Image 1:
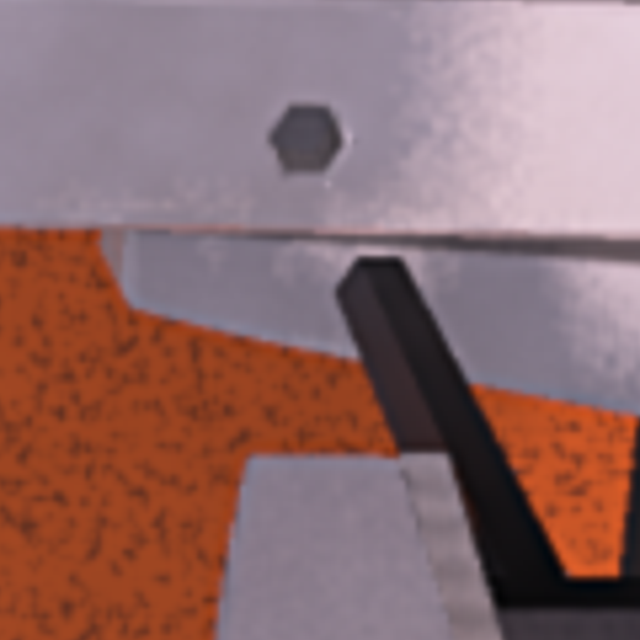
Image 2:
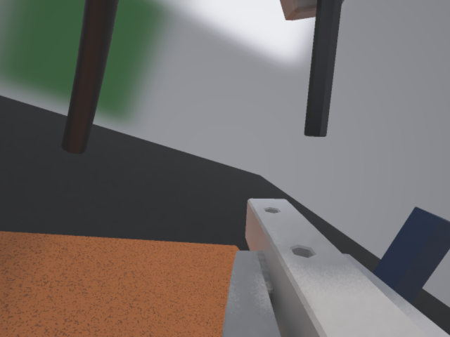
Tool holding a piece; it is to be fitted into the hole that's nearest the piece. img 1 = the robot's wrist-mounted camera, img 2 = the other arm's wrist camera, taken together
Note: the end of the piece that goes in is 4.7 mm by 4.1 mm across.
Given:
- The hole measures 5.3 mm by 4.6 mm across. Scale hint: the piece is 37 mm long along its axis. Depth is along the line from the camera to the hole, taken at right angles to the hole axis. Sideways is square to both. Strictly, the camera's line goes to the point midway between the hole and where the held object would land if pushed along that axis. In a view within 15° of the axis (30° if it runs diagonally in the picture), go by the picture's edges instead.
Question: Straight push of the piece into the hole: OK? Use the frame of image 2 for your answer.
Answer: Yes. It's lined up and straight, so guide it straight in.
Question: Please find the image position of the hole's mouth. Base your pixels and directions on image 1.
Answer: (307, 142)
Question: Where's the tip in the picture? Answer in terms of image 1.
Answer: (376, 291)
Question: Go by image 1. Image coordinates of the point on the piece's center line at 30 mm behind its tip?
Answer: (512, 583)
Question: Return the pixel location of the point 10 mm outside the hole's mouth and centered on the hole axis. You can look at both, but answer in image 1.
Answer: (329, 188)
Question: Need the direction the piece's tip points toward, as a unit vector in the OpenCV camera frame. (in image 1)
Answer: [-0.06, -0.13, 0.99]
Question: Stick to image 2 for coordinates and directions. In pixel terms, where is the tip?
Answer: (314, 136)
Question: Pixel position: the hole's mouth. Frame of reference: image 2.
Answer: (302, 250)
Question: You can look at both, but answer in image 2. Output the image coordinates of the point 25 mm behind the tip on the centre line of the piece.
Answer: (328, 12)
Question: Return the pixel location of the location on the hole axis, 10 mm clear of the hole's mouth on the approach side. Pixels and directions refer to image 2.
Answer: (306, 211)
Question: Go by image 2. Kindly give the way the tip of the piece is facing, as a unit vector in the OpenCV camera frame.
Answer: [-0.04, 0.98, 0.18]
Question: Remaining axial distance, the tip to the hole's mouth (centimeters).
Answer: 2.74 cm
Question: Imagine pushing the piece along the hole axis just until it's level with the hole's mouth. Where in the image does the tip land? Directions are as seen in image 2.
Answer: (302, 250)
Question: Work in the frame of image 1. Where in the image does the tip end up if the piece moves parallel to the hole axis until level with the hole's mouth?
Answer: (307, 142)
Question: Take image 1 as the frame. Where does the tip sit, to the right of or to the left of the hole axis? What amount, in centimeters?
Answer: 0.00 cm
